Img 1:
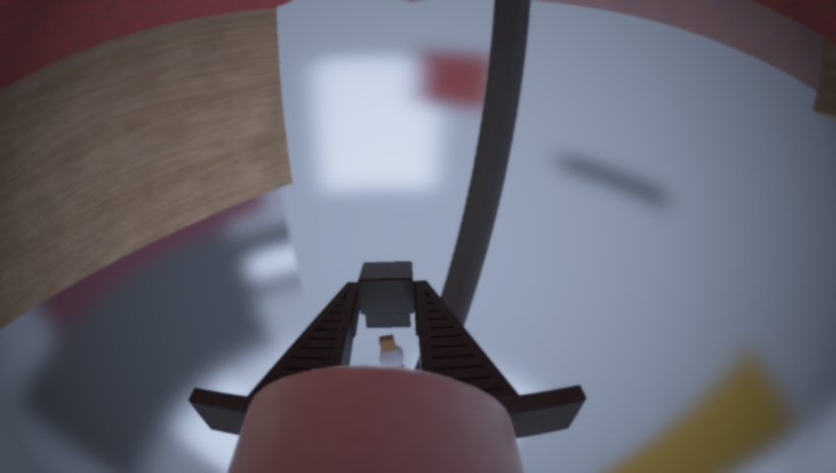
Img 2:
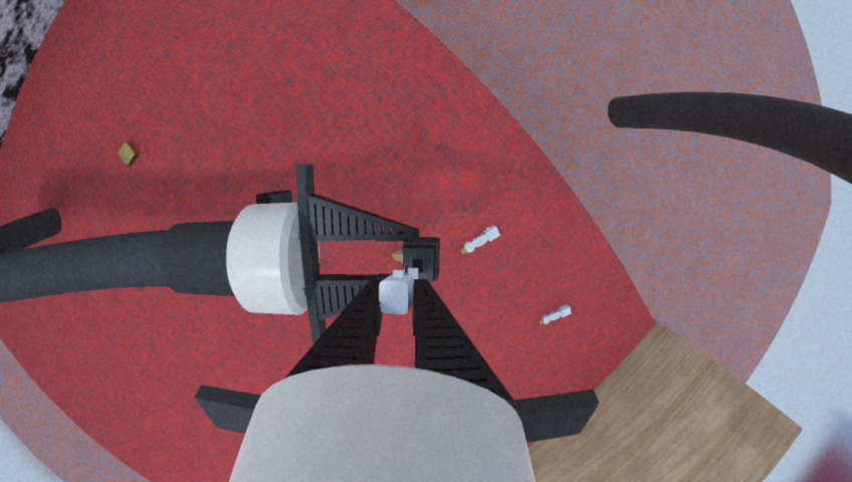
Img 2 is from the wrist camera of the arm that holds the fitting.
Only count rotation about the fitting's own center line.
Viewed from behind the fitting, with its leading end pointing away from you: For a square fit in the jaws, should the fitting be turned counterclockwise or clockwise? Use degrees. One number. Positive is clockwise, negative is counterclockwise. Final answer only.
-2

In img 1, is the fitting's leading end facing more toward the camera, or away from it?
Toward
